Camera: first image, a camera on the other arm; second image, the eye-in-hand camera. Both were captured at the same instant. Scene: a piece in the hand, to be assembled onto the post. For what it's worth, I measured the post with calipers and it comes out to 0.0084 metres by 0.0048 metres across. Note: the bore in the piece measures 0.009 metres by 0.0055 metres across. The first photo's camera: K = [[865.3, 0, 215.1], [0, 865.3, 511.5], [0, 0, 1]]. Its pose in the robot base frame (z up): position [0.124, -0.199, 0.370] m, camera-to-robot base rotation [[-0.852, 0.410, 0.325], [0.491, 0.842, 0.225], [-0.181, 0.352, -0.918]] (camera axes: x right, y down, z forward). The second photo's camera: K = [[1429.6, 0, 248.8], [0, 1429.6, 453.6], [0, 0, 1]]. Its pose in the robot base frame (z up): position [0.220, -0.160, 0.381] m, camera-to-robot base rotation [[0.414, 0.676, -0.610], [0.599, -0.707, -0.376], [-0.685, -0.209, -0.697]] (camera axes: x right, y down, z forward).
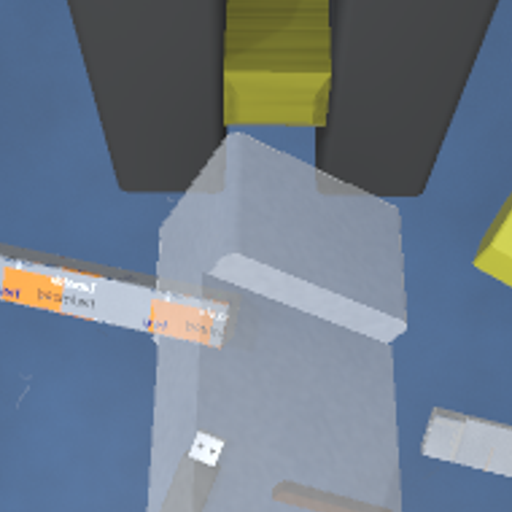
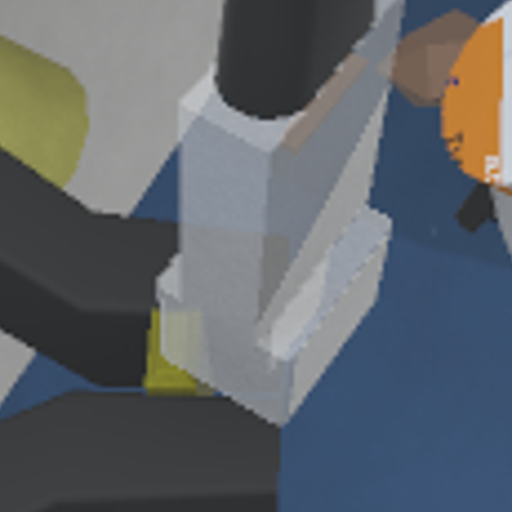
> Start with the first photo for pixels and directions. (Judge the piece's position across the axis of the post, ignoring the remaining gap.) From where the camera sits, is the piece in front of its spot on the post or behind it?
behind
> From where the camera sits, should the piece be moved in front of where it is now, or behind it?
in front
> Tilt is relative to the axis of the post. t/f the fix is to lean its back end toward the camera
true
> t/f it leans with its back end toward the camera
false
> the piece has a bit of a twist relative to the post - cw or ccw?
cw
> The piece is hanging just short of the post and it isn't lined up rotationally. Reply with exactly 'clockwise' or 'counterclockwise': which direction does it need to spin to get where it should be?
counterclockwise
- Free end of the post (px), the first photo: (275, 109)
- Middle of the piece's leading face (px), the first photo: (277, 219)
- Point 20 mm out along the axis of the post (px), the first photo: (274, 302)
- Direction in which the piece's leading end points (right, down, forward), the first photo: [0.03, -0.92, 0.40]
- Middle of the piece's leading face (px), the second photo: (269, 325)
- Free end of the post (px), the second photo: (172, 341)
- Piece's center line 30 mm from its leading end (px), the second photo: (289, 114)
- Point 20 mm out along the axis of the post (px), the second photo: (148, 217)
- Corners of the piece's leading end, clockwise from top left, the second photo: (258, 227), (379, 295), (281, 430), (156, 356)
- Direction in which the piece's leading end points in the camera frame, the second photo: [-0.04, 0.43, 0.90]
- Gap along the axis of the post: 2.2 mm
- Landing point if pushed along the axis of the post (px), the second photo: (270, 337)
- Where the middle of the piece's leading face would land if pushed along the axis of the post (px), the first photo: (277, 201)
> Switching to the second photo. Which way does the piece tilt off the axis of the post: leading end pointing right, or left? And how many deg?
Left, 4.8 degrees
